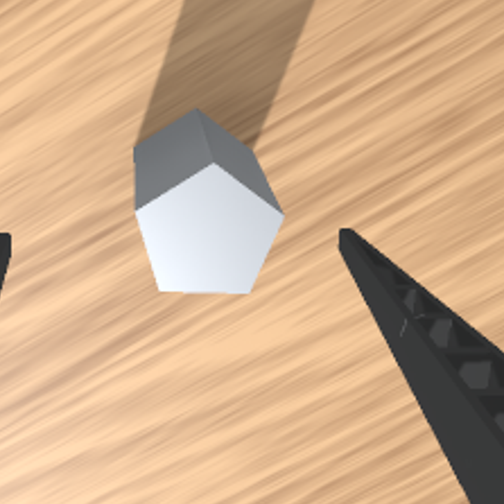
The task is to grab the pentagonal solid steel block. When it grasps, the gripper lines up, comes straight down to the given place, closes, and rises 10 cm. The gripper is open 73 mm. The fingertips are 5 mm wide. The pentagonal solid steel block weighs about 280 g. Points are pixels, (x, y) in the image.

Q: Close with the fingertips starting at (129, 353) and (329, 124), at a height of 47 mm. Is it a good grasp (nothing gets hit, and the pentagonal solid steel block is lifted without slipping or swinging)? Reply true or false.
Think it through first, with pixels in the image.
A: Way in: clear.
Between the pads: nothing. They close 3 mm short of it.
Answer: false
